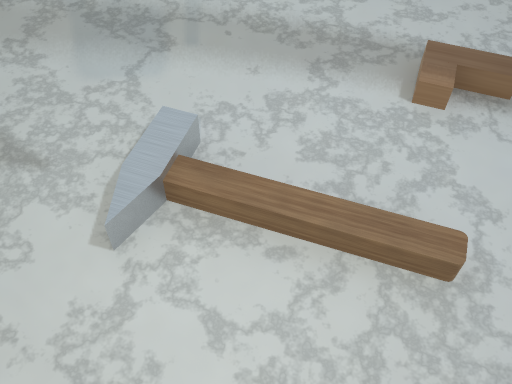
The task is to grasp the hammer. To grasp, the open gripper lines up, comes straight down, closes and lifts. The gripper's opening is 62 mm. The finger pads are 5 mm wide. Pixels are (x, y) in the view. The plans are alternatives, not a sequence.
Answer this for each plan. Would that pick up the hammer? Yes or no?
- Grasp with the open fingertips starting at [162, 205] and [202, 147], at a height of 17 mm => Yes
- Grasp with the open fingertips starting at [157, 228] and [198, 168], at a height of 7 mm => Yes
